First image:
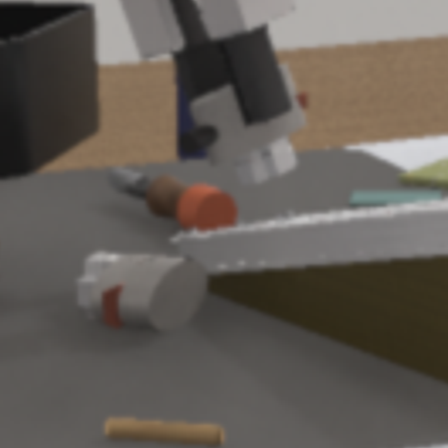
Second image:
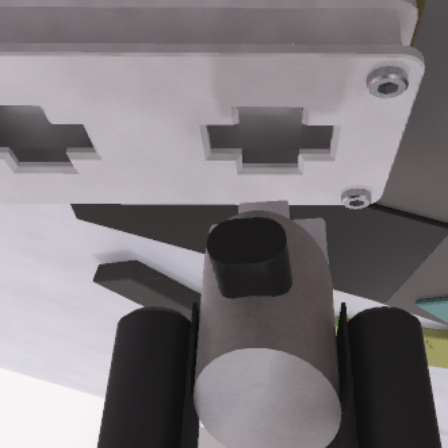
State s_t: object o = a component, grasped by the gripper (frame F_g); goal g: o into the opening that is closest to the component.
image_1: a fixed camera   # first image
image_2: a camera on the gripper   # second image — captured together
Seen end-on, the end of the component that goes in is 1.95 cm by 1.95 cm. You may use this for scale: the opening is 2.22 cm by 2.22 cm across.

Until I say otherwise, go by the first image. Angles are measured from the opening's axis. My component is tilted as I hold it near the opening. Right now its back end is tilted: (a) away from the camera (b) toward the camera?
b
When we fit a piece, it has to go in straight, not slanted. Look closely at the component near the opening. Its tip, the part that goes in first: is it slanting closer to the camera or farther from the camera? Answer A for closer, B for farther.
B
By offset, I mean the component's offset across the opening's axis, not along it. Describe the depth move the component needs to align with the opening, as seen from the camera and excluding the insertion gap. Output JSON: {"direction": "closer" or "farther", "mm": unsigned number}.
{"direction": "closer", "mm": 2.4}
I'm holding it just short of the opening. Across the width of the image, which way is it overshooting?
To the right.
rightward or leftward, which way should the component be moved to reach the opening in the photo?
leftward
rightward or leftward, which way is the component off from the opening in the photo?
rightward
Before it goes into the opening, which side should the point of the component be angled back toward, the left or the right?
It should be angled back toward the left.
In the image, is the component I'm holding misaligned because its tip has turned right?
Yes
